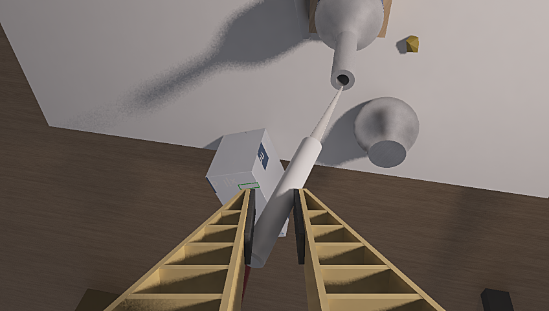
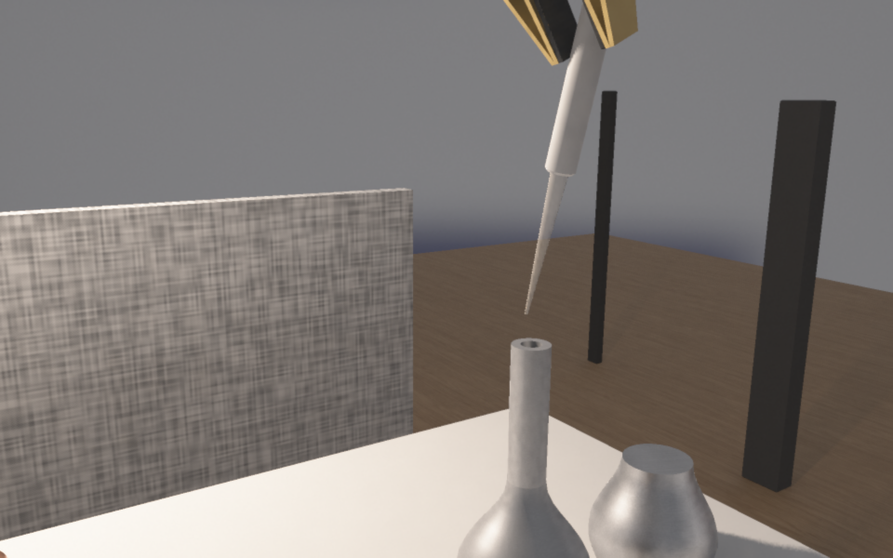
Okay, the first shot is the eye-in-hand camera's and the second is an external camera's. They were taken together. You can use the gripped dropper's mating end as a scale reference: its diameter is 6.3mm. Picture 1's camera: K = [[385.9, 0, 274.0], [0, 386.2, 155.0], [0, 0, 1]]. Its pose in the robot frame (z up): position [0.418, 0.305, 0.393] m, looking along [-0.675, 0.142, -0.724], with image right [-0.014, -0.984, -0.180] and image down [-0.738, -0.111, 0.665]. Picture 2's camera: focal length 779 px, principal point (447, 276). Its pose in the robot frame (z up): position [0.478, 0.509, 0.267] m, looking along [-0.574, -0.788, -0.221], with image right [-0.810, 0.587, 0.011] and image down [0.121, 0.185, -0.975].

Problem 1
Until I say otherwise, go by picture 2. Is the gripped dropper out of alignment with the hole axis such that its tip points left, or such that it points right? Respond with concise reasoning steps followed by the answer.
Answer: Tip at (526, 313)
50 mm back along its center line: (557, 183)
If it were straight, that would be at (531, 177)
The difference has a component of 26.1 px right
At about 2.88 px/mm, that's 26.1 / 2.88 = 9.1 mm
Its rear end leans asin(9.1 / 50) = 10° that way, so its tip points left
Final answer: left
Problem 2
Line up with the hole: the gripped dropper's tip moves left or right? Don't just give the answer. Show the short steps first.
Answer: Tip at (526, 313), hole at (531, 344)
Gap along the axis ≈ 12.3 mm
Pushed straight in, it lands at (525, 345)
Its miss has a component of 6.1 px left
Scale that way ≈ 2.7 px/mm
Offset = 6.1 / 2.7 = 2.3 mm
Final answer: right
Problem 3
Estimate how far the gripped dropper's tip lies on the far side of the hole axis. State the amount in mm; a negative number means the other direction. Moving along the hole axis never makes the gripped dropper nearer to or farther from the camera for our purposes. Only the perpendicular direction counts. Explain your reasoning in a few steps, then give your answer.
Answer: Picture 2: tip at (526, 313), hole at (531, 344)
Picture 1: tip at (342, 86), hole at (342, 80)
Let g be the gap along the axis, d the offset away from picture 2's camera, and s the offset to the right in picture 2
s ≈ -2.3 mm
In picture 2 it looks 11.1 mm out along the axis: 0.95 g + 0.3 d = 11.1
In picture 1 it looks 0.2 mm across the axis (right is positive): 0.73 d - 0.69 s = 0.2
Solving: g = 12.3 mm, d = -1.9 mm
Final answer: -1.9
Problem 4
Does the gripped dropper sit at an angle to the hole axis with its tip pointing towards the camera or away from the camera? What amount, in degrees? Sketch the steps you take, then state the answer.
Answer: If it were straight, the gripped dropper would be seen about 75° from end-on
It's seen about 67° from end-on
Its rear end leans 75 - 67 = 8° towards the camera, so its tip points away from the camera
Final answer: away, 8°
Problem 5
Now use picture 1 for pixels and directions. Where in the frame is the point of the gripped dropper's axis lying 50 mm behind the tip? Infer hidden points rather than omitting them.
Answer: (314, 138)
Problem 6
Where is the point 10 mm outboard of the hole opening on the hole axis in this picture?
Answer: (341, 88)
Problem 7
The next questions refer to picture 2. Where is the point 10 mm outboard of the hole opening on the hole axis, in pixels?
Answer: (532, 318)
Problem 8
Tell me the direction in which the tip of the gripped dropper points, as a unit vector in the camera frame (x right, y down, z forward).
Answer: [-0.17, 0.91, 0.37]
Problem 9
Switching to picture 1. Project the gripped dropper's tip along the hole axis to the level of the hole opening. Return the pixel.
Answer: (343, 76)
